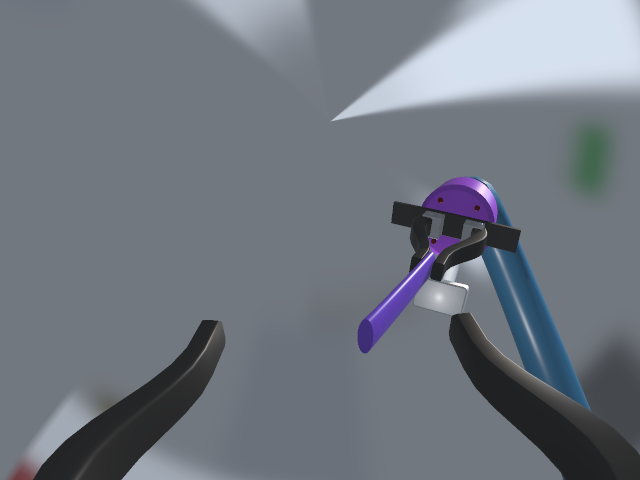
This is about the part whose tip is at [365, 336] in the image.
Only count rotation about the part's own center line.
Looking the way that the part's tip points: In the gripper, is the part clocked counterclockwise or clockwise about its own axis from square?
Clockwise
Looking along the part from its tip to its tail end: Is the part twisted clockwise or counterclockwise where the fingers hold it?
Counterclockwise
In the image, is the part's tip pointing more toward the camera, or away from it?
Toward
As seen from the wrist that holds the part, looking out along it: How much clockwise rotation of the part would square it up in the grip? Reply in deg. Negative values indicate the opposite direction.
-4.3
